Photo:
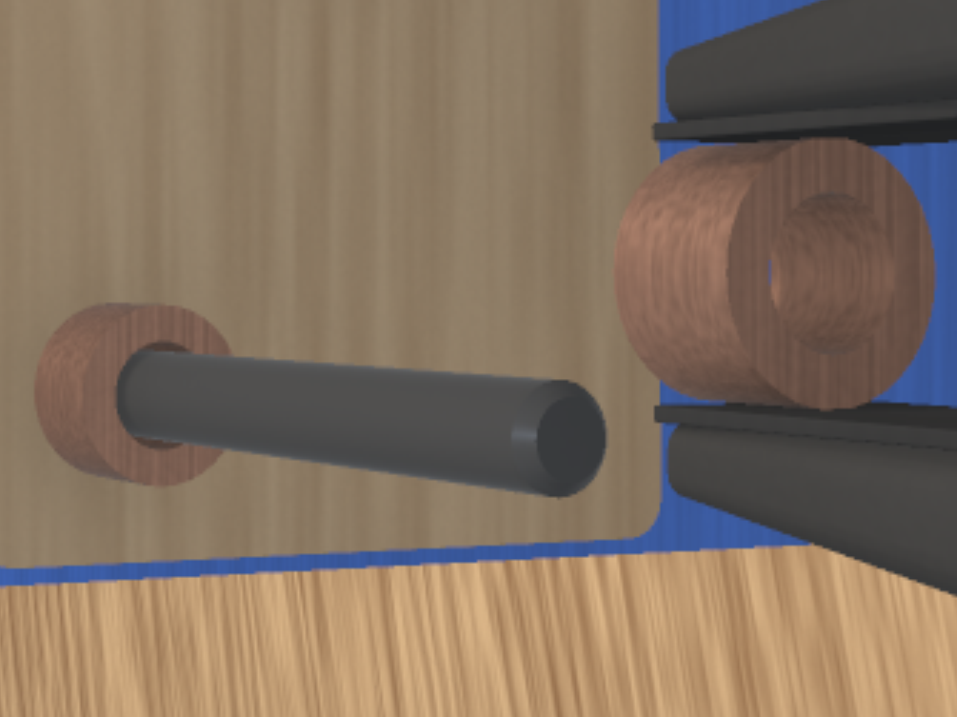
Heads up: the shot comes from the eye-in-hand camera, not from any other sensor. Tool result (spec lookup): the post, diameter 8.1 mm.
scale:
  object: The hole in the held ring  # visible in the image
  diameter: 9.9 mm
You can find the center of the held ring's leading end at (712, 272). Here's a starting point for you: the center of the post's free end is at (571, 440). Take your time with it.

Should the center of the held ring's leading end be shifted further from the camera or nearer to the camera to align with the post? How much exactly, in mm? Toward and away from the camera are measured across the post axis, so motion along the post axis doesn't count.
2.9 mm nearer
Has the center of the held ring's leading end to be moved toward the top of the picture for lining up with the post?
no
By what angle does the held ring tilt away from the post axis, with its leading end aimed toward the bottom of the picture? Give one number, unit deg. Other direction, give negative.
0
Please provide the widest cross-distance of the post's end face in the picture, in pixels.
86
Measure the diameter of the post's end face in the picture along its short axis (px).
69
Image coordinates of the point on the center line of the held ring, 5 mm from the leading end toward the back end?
(773, 273)
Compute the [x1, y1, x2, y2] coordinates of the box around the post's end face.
[536, 397, 605, 482]
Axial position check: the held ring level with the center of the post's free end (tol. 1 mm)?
no
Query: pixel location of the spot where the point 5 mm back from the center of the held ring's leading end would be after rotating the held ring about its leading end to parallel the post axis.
(773, 273)
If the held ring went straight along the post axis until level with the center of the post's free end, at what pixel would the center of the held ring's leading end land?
(612, 272)
